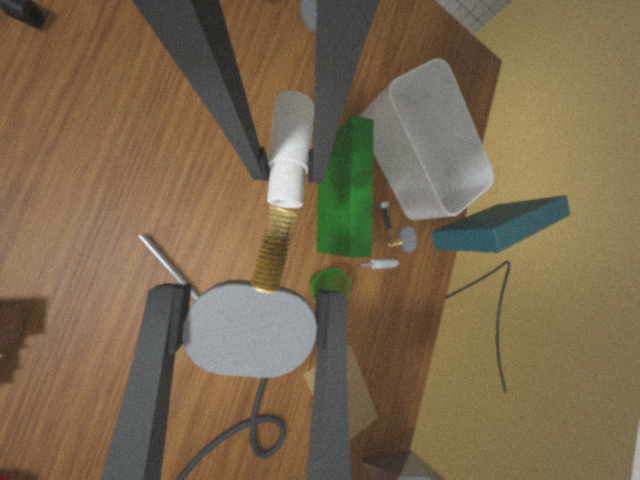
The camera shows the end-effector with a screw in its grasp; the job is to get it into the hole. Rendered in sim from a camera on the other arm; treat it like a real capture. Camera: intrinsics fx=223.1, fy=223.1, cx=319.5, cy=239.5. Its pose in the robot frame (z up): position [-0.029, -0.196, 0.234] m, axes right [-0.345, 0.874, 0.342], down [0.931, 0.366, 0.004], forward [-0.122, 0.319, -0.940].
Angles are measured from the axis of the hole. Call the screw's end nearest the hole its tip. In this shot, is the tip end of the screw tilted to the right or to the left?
It's tilted to the right.

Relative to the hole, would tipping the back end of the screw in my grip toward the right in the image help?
Yes

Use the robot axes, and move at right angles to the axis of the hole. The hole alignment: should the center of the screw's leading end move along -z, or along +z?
-z

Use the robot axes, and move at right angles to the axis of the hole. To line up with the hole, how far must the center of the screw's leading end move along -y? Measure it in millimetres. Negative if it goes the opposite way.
-7.3

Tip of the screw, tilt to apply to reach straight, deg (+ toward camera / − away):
-8°

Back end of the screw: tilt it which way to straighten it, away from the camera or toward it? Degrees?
Toward the camera, 8°

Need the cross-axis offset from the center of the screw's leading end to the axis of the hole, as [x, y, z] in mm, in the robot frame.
[0.6, 7.3, -37.3]

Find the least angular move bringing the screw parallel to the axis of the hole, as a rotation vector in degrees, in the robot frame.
[2, -9, 7]

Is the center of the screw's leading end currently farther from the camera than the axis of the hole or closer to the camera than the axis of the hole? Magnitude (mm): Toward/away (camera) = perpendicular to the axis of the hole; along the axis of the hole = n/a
Closer, 38.0 mm

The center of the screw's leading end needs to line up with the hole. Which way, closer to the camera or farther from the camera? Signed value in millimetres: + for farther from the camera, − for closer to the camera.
38.0

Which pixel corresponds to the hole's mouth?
(285, 203)

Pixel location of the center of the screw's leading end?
(284, 209)

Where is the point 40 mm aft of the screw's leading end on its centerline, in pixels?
(247, 358)

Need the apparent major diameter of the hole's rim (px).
20 px

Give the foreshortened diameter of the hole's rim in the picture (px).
5 px

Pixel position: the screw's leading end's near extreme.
(283, 208)

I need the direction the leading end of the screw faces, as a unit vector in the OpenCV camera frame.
[0.24, -0.97, -0.01]

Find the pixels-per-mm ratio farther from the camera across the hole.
0.6

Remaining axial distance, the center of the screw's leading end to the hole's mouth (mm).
10.9 mm

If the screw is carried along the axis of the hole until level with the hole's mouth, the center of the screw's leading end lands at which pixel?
(287, 169)

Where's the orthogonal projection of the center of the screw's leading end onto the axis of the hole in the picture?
(282, 229)
